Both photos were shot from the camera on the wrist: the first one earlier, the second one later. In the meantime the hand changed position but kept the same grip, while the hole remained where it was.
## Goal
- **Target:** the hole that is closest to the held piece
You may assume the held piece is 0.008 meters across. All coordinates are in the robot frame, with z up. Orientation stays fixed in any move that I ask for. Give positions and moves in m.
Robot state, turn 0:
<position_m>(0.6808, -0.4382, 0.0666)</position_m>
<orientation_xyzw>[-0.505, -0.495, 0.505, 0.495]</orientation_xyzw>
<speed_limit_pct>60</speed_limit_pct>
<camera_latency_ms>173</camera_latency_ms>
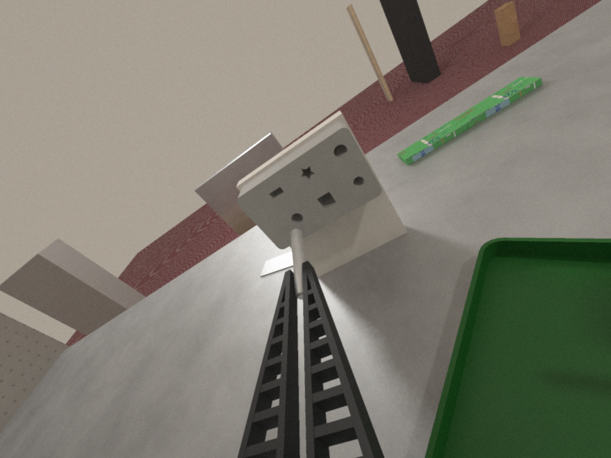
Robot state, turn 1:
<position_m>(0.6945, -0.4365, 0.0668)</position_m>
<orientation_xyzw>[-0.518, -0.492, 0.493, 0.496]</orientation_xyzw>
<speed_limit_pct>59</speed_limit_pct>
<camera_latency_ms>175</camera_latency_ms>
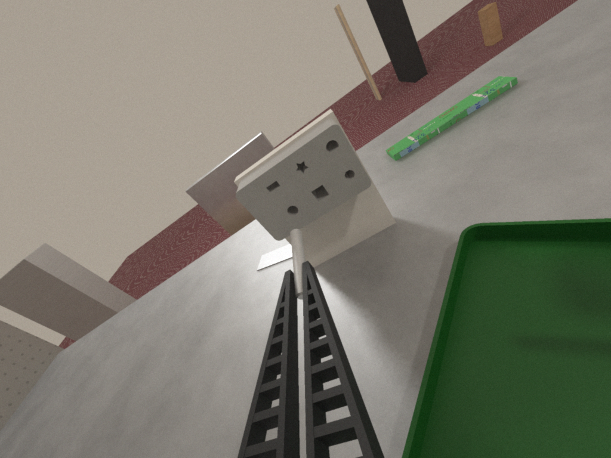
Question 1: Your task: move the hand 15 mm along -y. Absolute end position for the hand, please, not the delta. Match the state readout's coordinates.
(0.6945, -0.4515, 0.0668)
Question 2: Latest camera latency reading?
175 ms
